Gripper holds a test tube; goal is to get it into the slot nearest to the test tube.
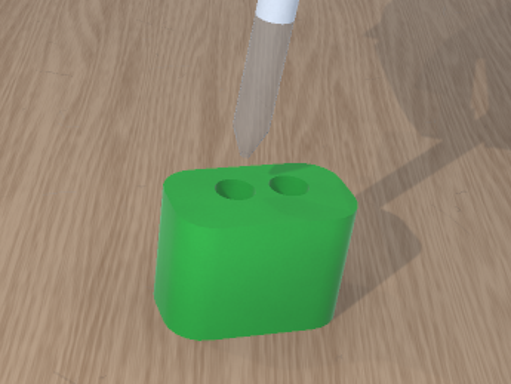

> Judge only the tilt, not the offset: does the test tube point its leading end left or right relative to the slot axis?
left
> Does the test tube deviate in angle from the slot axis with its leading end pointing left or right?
left
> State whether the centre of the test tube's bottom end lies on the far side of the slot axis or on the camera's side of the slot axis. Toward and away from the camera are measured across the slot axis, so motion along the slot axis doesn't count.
camera's side
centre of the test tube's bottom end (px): (244, 155)
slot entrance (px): (235, 189)
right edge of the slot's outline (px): (255, 192)
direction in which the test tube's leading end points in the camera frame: [-0.13, 0.78, 0.62]
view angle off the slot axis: 61°
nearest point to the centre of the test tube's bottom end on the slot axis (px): (240, 152)
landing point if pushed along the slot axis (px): (239, 193)
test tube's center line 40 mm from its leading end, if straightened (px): (263, 21)
